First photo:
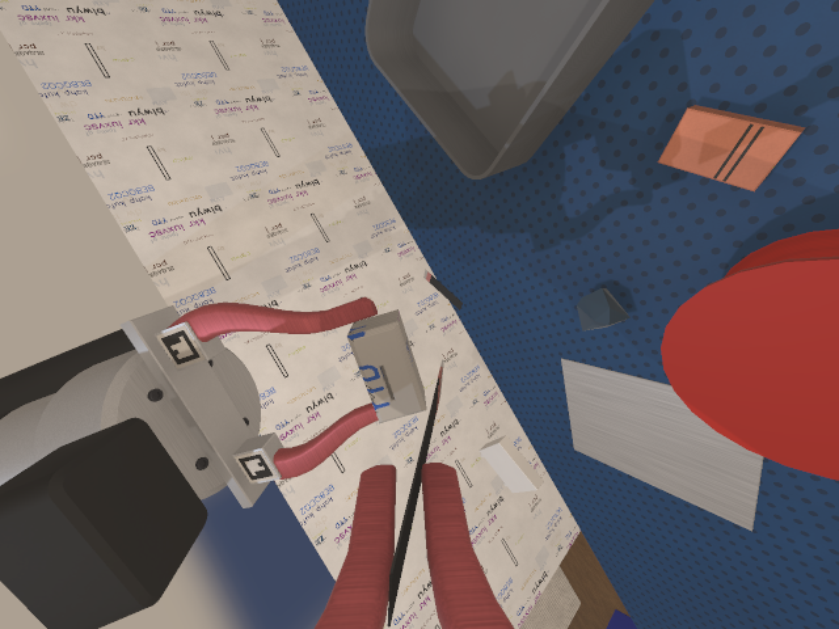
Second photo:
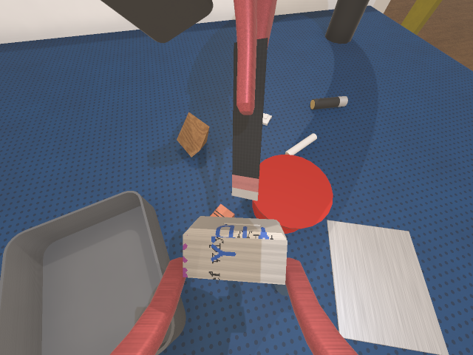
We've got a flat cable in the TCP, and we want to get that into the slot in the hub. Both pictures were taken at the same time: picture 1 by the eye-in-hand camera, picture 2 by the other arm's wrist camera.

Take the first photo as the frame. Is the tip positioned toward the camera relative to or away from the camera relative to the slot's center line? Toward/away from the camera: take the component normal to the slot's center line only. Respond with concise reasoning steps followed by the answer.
The first photo: tip at (441, 377), slot at (387, 383)
The second photo: tip at (244, 197), slot at (242, 224)
Let g be the gap along the axis, d the offset away from the first photo's camera, and s the offset to the right in the first photo
s ≈ 17.0 mm
In the first photo it looks -3.1 mm out along the axis: 0.47 g + 0.87 d - 0.15 s = -3.1
In the second photo it looks 11.5 mm out along the axis: 0.94 g - 0.09 d + 0.32 s = 11.5
Solving: g = 6.1 mm, d = -3.9 mm
So: toward
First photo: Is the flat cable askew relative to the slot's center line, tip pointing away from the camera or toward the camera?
toward
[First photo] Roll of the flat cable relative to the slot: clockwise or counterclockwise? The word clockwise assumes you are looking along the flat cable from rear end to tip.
clockwise
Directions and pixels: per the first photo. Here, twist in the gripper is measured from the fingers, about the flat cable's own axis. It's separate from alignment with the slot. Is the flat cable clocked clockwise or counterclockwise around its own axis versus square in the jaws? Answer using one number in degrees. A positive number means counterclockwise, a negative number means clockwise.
-4
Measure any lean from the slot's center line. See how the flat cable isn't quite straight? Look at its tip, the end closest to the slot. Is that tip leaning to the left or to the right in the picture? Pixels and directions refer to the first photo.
Right
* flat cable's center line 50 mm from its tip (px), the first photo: (403, 540)
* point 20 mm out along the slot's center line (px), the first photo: (383, 420)
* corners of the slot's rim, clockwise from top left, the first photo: (379, 366), (382, 365), (395, 399), (391, 400)
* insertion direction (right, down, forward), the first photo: [-0.05, -0.28, 0.96]
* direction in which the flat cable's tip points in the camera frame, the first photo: [0.18, -0.35, 0.92]
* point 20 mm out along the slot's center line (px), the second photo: (243, 167)
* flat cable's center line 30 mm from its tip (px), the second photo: (247, 127)
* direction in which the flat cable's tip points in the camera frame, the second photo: [-0.02, 0.94, 0.33]
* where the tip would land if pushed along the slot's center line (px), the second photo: (244, 211)
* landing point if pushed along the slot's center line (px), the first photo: (439, 368)
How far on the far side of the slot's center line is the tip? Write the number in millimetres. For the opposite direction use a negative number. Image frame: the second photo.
+17.4
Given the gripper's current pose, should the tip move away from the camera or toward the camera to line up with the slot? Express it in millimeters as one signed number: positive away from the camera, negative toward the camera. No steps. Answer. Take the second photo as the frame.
-17.4
